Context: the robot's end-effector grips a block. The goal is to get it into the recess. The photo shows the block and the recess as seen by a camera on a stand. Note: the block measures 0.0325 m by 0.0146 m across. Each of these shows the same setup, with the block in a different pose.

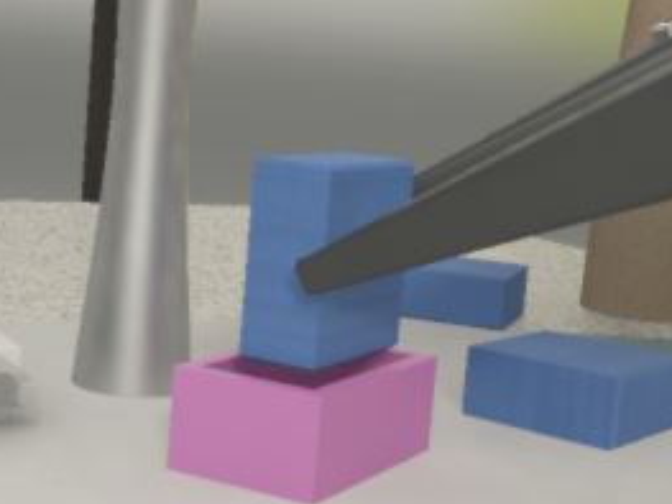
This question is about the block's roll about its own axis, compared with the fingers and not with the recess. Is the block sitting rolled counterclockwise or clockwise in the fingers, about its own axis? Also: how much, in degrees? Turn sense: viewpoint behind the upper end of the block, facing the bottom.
25 degrees clockwise
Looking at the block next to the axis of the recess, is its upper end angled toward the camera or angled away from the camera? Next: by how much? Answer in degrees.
0 degrees
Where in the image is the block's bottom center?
[320, 353]
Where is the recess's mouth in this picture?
[312, 360]
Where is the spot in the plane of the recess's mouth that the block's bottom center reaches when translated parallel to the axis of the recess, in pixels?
[320, 362]

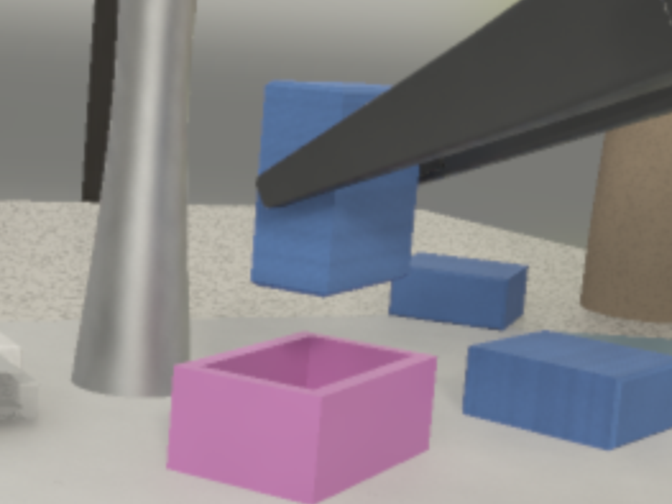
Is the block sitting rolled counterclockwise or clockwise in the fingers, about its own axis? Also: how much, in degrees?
0 degrees
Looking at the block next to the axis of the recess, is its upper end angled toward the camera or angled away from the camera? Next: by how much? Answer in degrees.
0 degrees
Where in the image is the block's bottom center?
[332, 282]
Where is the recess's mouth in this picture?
[312, 360]
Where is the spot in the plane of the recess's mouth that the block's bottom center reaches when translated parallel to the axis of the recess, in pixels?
[325, 363]

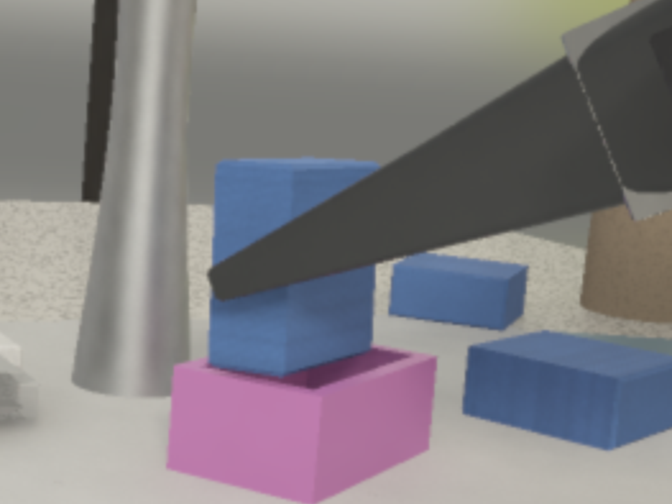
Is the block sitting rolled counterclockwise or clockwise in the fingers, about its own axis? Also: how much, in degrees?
0 degrees
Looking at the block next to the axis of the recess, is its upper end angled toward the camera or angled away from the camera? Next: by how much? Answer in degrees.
2 degrees away
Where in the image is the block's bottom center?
[292, 360]
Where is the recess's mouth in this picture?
[312, 360]
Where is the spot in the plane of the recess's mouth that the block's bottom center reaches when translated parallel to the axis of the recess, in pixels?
[292, 366]

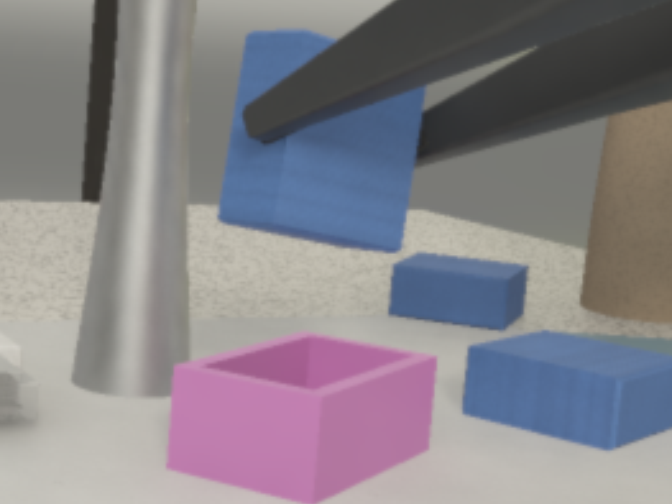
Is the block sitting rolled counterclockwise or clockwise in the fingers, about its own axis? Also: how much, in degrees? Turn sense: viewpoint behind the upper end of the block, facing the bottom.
18 degrees clockwise
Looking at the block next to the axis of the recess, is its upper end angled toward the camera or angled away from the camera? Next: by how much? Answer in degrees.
10 degrees away
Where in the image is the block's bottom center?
[310, 239]
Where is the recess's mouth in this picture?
[312, 360]
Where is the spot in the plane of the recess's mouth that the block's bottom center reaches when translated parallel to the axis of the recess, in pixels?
[300, 353]

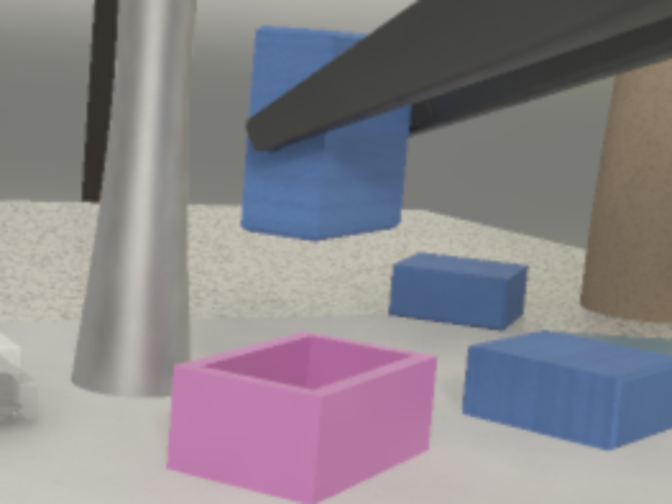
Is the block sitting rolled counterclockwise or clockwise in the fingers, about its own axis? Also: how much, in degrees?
0 degrees
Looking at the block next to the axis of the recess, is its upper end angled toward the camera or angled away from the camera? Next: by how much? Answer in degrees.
0 degrees
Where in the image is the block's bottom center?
[323, 230]
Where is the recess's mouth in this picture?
[312, 360]
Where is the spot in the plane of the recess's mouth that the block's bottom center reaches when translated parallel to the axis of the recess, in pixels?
[312, 360]

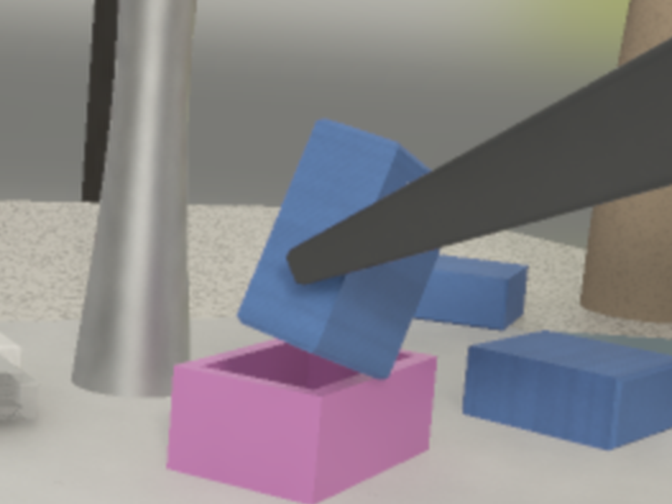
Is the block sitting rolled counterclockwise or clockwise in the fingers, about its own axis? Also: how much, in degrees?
12 degrees clockwise
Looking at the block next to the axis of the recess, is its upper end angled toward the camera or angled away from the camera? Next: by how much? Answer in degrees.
11 degrees away
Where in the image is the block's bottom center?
[313, 353]
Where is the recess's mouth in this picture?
[312, 360]
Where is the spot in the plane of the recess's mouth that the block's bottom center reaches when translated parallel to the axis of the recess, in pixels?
[310, 389]

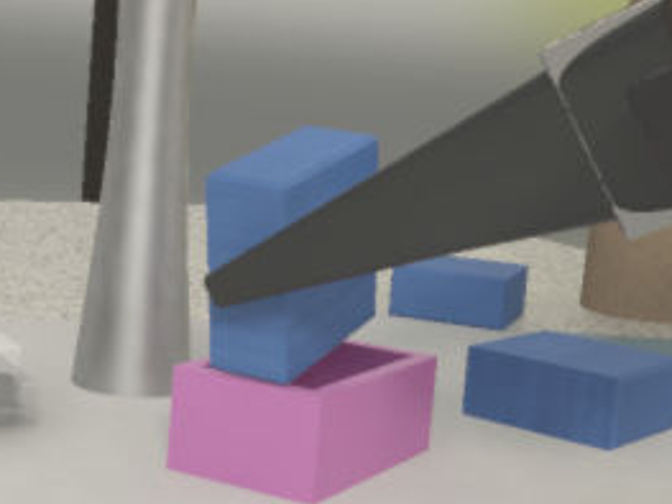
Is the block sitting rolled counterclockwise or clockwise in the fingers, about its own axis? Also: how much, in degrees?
0 degrees
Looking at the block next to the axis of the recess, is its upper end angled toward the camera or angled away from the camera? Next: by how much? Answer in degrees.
13 degrees toward
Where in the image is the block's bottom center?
[296, 344]
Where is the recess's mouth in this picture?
[312, 360]
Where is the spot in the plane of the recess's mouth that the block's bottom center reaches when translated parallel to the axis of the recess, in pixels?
[294, 366]

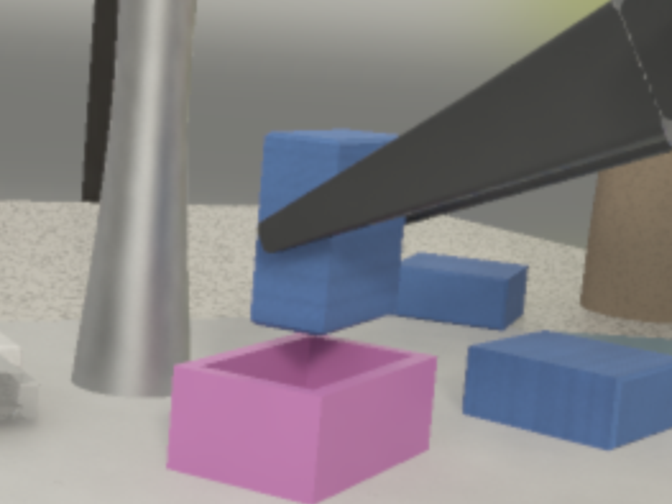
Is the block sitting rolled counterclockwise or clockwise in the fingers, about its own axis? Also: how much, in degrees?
0 degrees
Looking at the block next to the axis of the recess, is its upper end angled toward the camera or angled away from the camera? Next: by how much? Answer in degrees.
0 degrees
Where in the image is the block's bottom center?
[325, 319]
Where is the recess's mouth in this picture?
[312, 360]
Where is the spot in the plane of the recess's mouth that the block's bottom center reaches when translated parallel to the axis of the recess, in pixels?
[323, 346]
